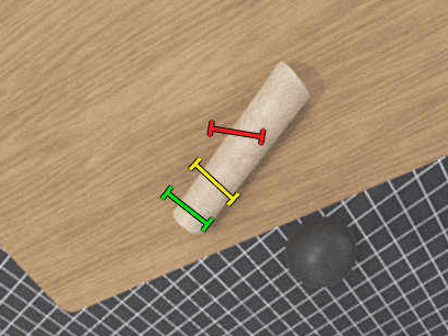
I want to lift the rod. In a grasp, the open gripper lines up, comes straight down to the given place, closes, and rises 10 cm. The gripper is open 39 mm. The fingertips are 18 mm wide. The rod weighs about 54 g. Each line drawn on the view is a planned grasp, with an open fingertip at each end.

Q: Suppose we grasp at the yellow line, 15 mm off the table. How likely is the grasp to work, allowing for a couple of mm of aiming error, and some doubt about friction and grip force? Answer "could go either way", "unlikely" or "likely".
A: likely
